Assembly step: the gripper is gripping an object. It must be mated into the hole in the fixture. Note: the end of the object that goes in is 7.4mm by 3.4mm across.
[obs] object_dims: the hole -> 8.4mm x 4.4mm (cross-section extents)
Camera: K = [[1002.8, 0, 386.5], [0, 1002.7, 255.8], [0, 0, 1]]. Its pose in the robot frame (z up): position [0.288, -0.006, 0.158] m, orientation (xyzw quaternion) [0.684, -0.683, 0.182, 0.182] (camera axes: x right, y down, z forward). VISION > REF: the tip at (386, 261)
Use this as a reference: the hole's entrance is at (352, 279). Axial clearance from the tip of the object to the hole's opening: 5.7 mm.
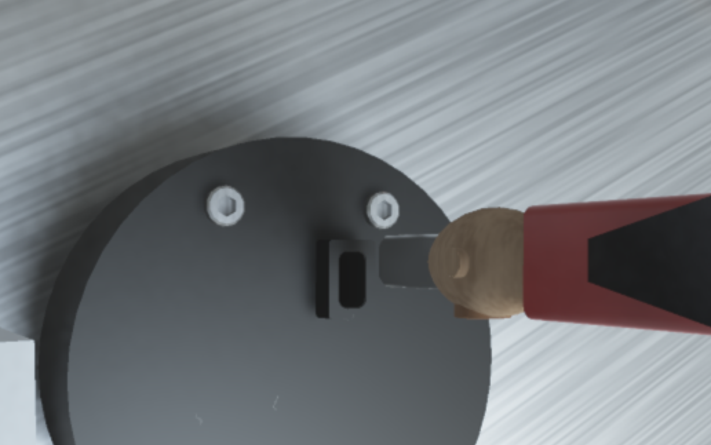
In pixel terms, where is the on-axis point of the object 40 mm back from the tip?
(565, 262)

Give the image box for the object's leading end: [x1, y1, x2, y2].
[379, 242, 394, 279]

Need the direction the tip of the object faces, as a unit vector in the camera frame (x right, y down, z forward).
[-0.50, 0.00, 0.87]

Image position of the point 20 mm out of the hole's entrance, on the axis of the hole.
(422, 282)

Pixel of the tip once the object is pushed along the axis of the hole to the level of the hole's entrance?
(368, 260)

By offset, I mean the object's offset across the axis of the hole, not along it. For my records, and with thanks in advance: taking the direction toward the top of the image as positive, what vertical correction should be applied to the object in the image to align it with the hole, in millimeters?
-2.8 mm

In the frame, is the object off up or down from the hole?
up

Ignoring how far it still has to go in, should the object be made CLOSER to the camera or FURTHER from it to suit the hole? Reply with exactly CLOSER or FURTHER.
CLOSER

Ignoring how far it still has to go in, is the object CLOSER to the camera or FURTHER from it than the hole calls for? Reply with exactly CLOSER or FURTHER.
FURTHER

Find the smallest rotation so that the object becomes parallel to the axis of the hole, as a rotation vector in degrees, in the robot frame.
[0, 0, 0]

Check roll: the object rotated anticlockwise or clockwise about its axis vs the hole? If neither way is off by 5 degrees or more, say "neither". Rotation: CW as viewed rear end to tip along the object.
neither

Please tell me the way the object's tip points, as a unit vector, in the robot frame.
[0.00, 0.00, -1.00]

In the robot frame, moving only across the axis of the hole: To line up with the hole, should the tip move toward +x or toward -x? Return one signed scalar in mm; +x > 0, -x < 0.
-2.8

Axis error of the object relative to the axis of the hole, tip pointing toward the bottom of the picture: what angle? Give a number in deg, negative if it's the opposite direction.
0

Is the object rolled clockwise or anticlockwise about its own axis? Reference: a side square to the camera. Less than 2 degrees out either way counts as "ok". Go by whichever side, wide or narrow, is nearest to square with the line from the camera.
ok

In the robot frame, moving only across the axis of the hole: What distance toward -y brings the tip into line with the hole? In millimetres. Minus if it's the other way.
-2.6

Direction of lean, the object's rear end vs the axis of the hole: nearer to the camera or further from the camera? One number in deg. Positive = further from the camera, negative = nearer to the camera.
0

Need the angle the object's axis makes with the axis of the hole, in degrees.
0 degrees
